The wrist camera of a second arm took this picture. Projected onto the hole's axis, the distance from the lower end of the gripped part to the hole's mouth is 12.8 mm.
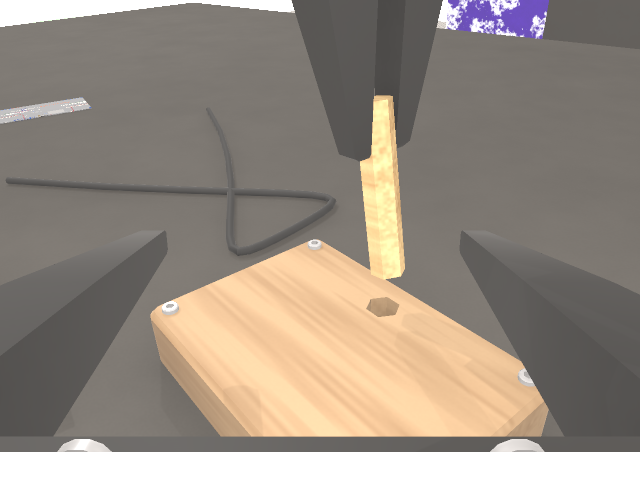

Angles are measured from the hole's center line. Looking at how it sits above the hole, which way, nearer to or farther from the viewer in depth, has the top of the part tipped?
Away from the viewer

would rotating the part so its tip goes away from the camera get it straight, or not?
yes

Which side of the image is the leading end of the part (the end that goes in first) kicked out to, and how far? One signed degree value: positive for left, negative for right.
-7°
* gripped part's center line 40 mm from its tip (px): (375, 123)

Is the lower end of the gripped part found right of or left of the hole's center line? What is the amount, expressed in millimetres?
right, 1.0 mm

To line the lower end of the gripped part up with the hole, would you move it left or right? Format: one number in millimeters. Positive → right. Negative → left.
-1.0
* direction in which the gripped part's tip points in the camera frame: [0.13, 0.91, 0.39]
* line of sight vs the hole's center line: 52°
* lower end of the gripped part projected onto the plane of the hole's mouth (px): (386, 309)
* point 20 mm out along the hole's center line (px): (385, 246)
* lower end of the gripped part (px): (388, 271)
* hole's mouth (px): (382, 306)
